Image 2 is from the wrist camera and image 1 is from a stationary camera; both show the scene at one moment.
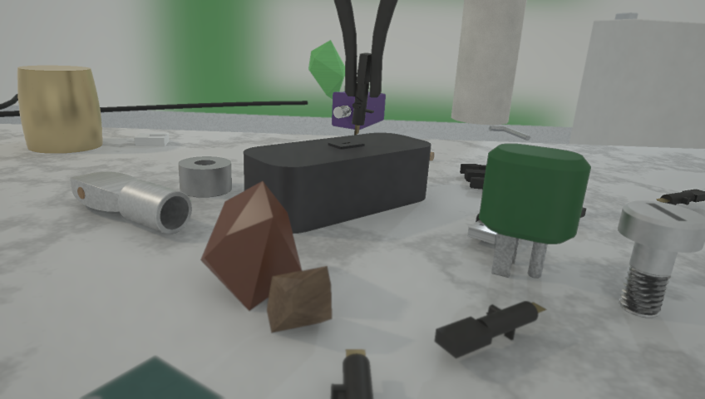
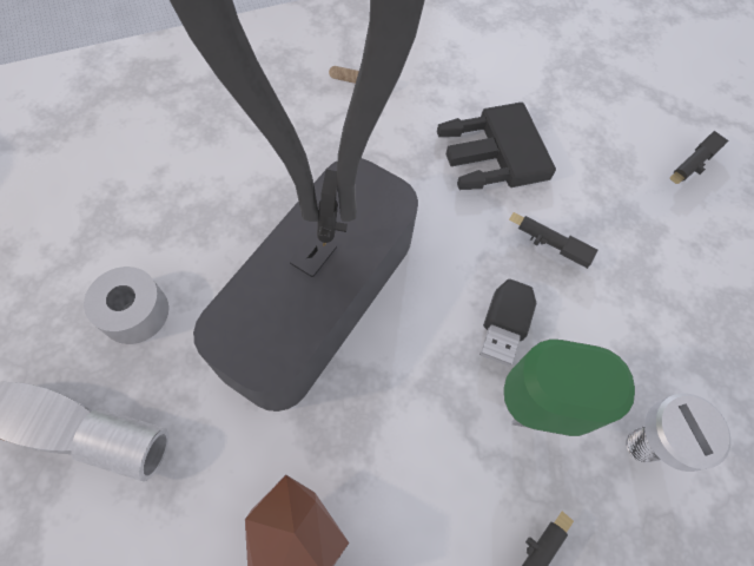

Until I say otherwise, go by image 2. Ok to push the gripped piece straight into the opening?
No. Swing the gripped piece's top 5° to the left and 4° away from the viewer, pivoting on its tip. Twist it 26° clockwise, as seen from its top. Shift the gripped piece 5 mm to the left and 2 mm toward the viewer. Then guide it straight in.
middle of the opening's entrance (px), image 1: [346, 143]
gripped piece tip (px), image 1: [356, 134]
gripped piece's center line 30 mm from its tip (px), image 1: [364, 70]
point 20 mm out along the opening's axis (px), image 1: [348, 100]
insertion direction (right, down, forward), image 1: [-0.05, 0.95, 0.32]
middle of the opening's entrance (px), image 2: [313, 252]
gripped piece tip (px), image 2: [325, 241]
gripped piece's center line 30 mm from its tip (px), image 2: [329, 196]
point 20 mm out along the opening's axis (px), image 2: [309, 222]
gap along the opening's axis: 4 mm
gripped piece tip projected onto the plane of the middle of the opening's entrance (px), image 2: [325, 247]
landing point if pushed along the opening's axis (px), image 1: [356, 143]
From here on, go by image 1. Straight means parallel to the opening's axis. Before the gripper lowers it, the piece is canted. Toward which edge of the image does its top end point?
Right
